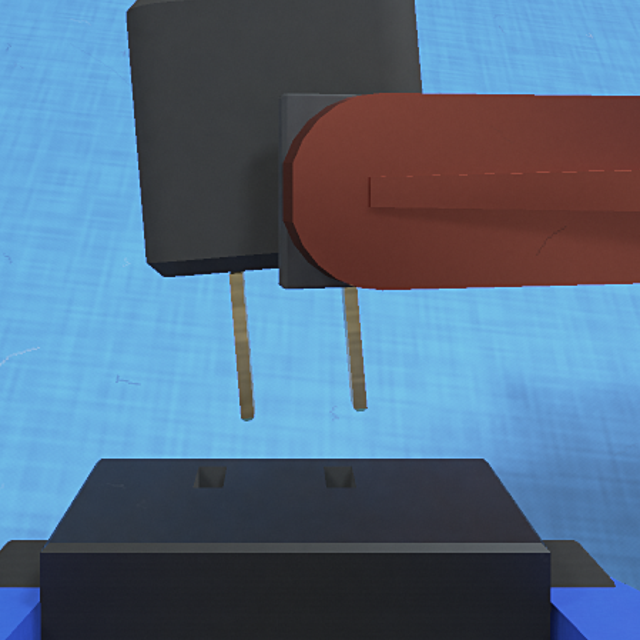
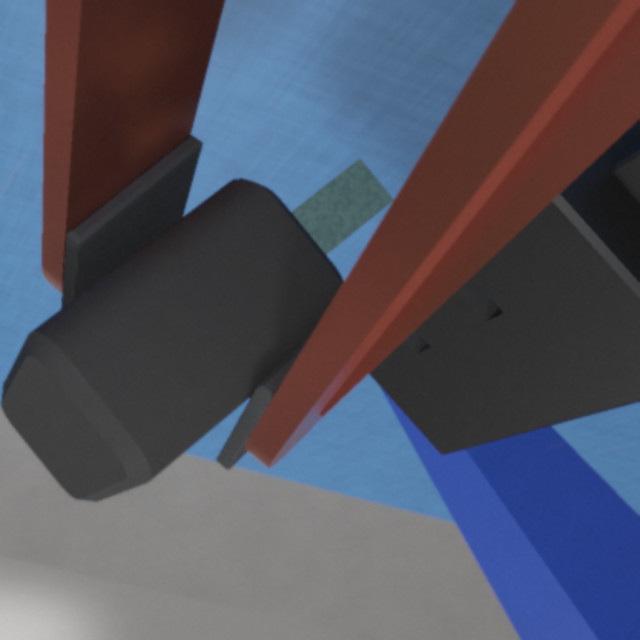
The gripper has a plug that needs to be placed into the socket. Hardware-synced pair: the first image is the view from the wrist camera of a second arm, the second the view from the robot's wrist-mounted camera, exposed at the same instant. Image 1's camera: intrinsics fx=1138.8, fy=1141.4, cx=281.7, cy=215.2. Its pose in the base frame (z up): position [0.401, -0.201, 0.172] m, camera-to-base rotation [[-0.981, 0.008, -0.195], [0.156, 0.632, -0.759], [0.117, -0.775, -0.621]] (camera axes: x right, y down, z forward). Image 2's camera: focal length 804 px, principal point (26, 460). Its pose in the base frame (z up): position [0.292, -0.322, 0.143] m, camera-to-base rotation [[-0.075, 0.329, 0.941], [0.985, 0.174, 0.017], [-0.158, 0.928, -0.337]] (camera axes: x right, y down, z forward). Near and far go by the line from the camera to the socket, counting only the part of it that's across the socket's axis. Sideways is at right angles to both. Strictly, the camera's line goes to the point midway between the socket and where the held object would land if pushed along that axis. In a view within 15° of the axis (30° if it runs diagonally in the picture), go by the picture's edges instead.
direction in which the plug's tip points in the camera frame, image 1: [0.08, 1.00, -0.01]

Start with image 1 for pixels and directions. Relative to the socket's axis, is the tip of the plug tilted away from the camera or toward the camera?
toward
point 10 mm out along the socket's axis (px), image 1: (274, 375)
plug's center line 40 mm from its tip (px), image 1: (274, 64)

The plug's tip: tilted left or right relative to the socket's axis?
right
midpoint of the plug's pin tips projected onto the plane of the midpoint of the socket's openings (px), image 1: (303, 432)
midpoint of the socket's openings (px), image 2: (437, 312)
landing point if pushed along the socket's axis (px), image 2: (357, 194)
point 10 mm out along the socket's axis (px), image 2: (392, 359)

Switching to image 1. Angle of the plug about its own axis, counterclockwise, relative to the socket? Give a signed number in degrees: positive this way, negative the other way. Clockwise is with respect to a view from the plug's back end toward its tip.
0

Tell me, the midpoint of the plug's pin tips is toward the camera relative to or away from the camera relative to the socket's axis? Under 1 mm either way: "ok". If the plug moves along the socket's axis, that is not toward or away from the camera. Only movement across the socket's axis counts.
away
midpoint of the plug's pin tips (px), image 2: (346, 204)
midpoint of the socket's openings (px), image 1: (275, 476)
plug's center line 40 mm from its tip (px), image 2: (107, 395)
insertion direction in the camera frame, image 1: [0.00, 1.00, 0.04]

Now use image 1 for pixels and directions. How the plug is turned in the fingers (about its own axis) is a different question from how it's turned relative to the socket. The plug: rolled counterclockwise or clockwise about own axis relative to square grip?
clockwise
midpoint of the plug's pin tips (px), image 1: (303, 412)

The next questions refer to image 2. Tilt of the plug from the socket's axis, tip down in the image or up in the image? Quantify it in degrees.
down, 4°

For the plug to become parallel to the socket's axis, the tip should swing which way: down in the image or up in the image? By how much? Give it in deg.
up, 4°
